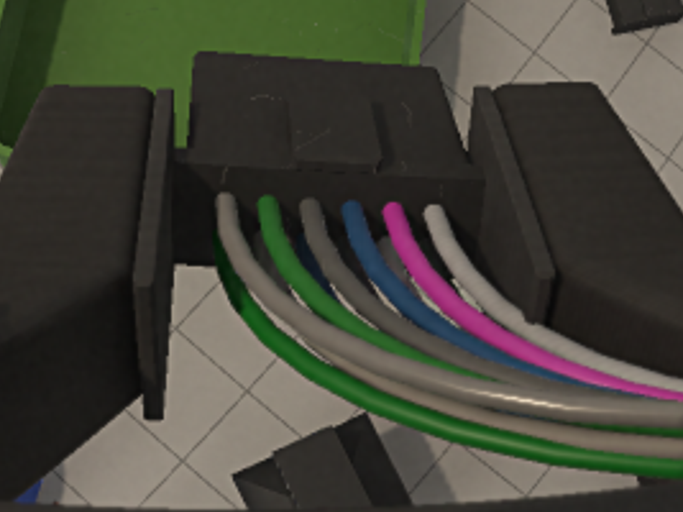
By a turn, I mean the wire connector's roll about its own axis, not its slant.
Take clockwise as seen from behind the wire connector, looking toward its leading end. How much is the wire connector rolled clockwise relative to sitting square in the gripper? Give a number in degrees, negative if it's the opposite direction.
5
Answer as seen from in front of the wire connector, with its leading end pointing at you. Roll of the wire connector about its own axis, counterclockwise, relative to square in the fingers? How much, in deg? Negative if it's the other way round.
5
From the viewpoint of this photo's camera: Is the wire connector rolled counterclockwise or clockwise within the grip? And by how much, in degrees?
Clockwise, 5 degrees
